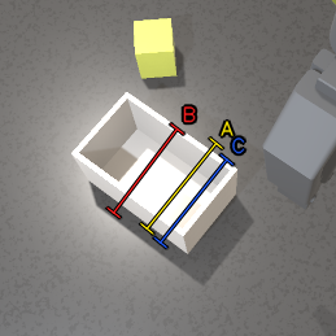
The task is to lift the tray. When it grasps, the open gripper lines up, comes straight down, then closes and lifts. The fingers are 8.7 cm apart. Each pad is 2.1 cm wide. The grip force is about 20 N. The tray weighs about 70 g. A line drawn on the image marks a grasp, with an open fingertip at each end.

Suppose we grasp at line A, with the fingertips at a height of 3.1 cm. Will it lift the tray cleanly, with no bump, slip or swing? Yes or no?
Yes
